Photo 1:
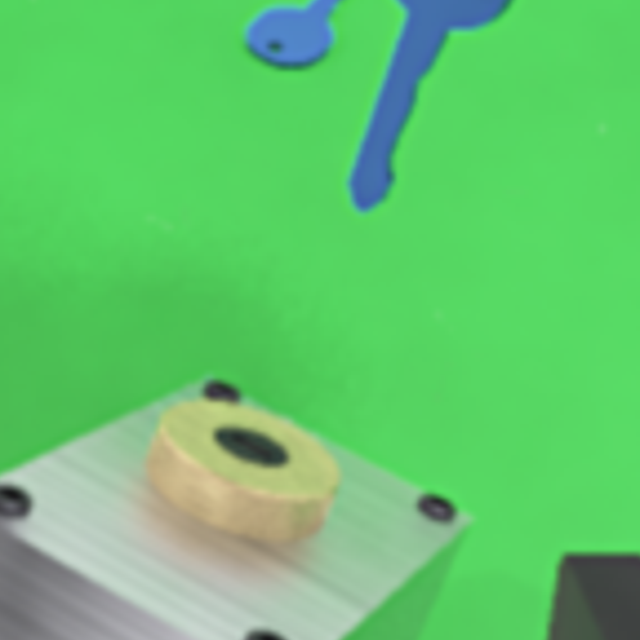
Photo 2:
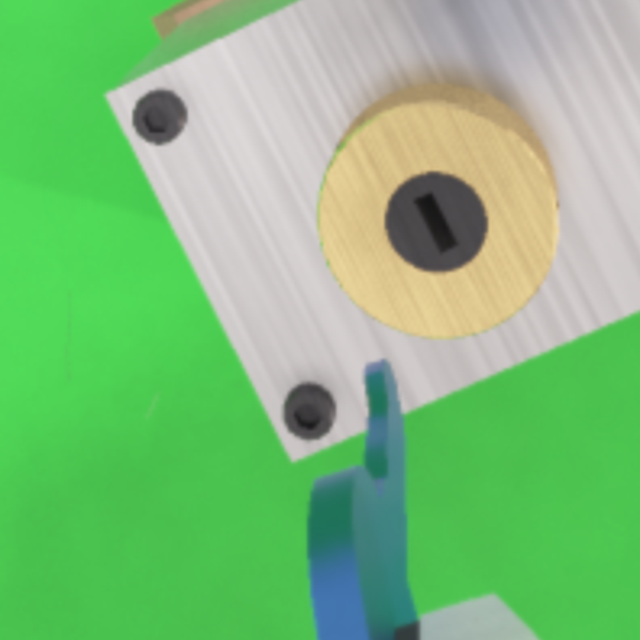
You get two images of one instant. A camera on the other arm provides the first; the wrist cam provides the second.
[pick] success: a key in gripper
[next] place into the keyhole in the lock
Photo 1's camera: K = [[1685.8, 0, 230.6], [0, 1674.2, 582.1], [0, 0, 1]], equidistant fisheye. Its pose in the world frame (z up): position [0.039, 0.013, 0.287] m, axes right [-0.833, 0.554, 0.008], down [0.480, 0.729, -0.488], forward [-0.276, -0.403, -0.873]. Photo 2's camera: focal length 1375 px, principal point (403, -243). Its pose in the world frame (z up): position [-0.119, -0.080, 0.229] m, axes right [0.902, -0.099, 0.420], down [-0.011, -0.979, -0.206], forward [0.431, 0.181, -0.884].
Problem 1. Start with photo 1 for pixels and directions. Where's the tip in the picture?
(362, 209)
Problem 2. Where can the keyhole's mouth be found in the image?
(251, 446)
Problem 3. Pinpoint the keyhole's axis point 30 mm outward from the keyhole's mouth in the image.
(317, 273)
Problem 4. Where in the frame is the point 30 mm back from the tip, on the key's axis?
(428, 23)
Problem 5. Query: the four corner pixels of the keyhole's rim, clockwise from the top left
(228, 437), (235, 433), (275, 455), (268, 459)
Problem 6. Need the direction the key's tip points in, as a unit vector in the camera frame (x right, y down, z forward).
[-0.27, 0.76, 0.60]
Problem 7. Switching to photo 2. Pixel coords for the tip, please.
(384, 376)
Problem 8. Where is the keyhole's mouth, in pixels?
(436, 222)
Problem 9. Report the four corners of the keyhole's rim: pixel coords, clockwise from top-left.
(413, 199), (431, 191), (459, 245), (440, 253)
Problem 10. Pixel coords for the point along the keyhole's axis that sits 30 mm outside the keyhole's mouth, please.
(410, 342)
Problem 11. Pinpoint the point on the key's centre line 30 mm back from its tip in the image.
(381, 563)
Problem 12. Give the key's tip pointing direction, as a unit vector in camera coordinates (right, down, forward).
[-0.01, 0.02, 1.00]
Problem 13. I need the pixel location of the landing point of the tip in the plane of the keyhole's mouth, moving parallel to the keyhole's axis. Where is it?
(426, 201)
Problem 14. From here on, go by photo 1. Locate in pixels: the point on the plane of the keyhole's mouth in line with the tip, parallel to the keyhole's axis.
(267, 455)
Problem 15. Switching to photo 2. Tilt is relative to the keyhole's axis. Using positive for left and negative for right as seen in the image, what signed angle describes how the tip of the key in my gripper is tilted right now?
5°
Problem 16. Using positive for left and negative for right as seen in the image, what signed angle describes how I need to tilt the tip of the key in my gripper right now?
-5°
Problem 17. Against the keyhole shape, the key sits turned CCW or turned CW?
CW
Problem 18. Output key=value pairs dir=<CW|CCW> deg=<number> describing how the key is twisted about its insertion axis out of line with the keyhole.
dir=CW deg=10
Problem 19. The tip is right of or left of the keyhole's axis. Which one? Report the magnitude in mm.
Left, 1.7 mm
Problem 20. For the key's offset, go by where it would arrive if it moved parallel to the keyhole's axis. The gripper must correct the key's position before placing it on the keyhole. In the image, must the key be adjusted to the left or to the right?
To the right
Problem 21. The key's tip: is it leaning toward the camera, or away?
away
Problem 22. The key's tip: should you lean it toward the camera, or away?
toward
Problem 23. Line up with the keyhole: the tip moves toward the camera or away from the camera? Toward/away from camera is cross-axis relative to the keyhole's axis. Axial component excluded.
Away
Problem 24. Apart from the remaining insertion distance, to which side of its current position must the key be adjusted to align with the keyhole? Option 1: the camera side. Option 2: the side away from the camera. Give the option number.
2
